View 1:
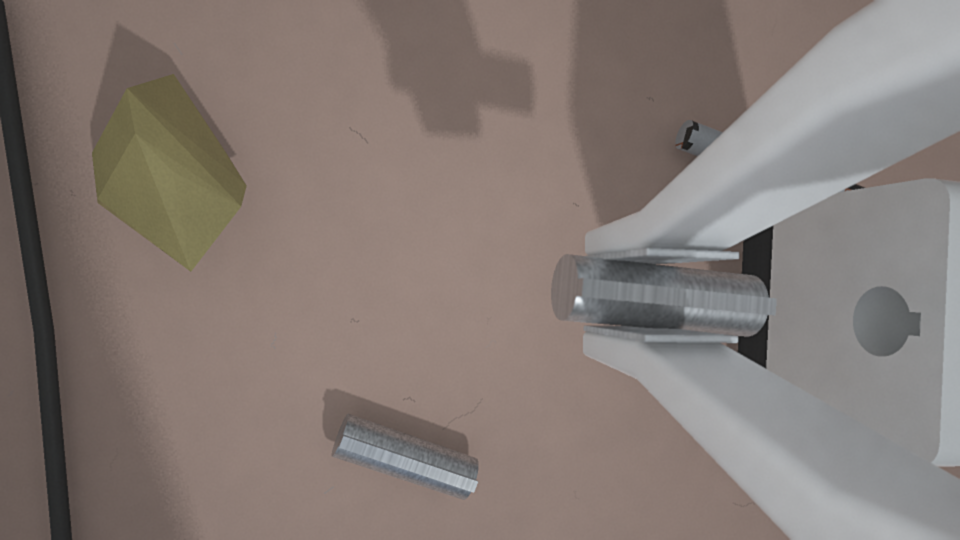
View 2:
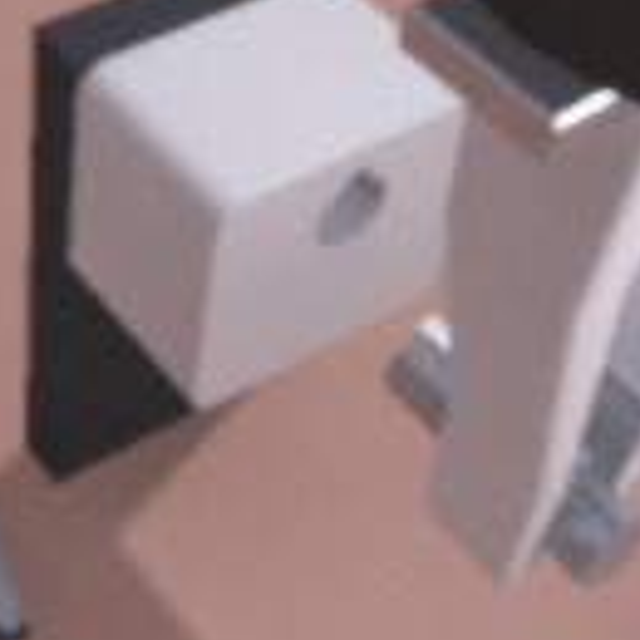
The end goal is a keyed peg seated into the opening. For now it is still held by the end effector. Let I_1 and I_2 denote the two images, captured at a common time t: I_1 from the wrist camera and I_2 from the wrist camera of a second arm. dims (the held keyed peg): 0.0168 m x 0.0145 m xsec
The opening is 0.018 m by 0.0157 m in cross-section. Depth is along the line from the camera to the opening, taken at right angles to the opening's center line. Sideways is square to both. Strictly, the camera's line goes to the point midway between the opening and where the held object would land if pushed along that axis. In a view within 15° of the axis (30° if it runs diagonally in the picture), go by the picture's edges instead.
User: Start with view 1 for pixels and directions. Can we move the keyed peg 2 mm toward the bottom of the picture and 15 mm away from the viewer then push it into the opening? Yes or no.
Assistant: No. That move goes the wrong way. Shift the keyed peg 2 mm toward the bottom of the picture and 15 mm toward the viewer. Then guide it straight in.

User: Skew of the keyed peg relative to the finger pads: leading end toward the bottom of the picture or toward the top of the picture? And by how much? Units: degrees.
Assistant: Down, 4°
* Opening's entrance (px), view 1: [880, 321]
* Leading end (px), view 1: [747, 305]
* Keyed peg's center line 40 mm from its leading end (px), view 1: [593, 290]
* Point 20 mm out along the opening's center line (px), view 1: [804, 317]
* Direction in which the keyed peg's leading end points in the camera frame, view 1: [0.96, 0.10, 0.27]
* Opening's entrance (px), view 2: [351, 212]
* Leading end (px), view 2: [417, 358]
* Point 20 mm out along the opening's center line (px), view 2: [428, 284]
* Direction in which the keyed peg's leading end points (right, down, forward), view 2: [-0.53, -0.61, 0.59]
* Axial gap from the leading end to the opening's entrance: 23 mm
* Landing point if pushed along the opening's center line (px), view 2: [330, 272]
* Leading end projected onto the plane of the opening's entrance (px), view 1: [831, 310]
